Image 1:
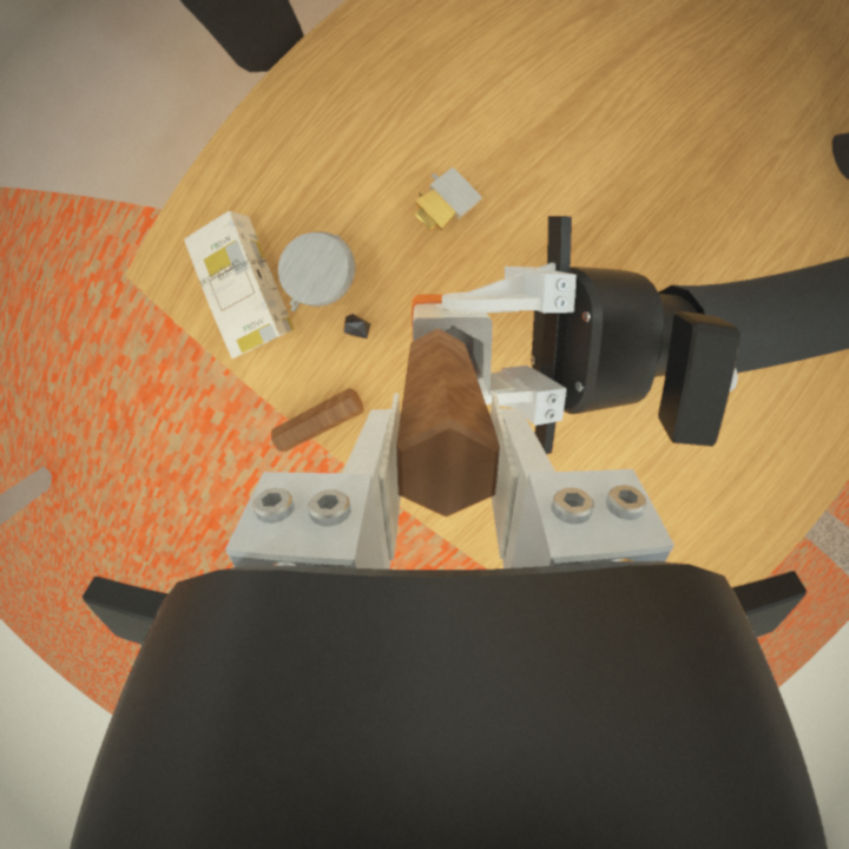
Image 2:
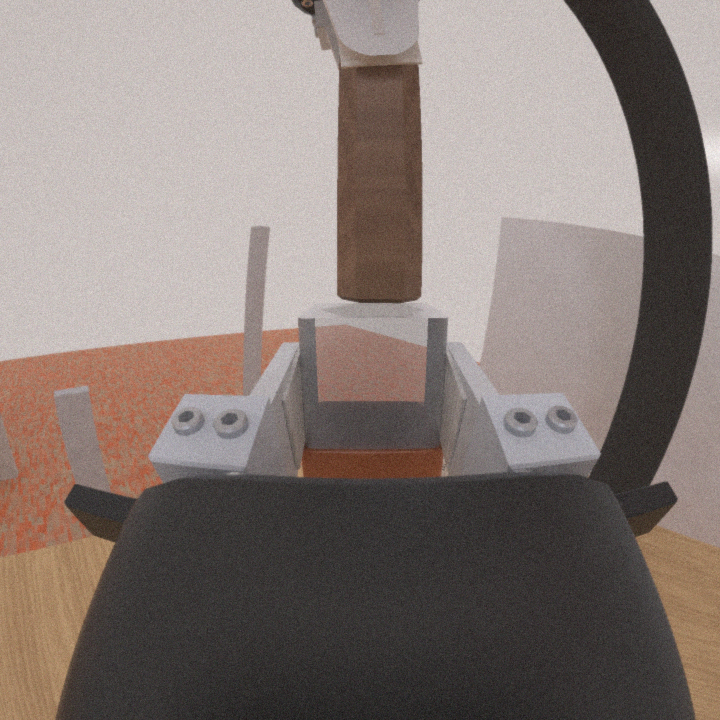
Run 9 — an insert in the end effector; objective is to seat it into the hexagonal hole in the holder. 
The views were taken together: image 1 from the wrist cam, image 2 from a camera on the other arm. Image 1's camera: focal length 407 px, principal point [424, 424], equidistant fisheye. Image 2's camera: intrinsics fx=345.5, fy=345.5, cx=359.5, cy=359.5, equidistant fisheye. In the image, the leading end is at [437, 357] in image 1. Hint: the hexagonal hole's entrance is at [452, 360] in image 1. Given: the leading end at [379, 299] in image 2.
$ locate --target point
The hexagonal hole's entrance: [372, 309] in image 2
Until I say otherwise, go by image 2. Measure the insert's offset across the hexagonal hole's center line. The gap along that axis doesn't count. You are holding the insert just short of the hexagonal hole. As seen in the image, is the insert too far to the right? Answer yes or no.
Yes
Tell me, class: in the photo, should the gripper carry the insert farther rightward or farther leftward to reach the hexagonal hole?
It should carry it farther leftward.
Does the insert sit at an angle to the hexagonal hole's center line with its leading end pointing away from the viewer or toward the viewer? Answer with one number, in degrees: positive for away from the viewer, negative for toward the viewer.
0
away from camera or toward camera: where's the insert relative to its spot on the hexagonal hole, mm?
away from camera, 6.5 mm
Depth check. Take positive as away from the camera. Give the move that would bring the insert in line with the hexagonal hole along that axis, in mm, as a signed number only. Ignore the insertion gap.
-6.5
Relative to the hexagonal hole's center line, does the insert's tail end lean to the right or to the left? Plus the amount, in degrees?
1° right
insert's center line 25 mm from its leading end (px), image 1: [439, 377]
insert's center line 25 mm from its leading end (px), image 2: [379, 215]
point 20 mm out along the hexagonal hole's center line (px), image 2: [372, 236]
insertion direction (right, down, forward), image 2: [0.01, 0.96, 0.27]
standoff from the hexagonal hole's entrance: 2.0 mm
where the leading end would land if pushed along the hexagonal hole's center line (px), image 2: [379, 306]
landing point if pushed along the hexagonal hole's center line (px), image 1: [437, 355]
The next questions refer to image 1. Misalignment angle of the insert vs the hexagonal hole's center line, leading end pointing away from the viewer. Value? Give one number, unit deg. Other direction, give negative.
1
